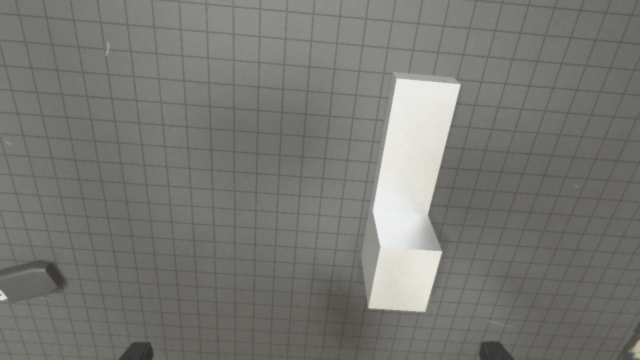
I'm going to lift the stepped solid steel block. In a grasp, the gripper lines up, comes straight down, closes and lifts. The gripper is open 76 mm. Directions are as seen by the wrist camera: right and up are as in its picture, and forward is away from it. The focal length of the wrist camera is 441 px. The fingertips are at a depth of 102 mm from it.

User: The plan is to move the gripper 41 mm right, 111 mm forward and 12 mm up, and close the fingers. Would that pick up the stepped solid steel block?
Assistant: Yes

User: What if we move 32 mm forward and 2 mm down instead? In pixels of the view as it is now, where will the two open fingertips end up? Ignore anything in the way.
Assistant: (192, 315) and (441, 314)

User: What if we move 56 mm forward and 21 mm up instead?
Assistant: (212, 231) and (424, 231)
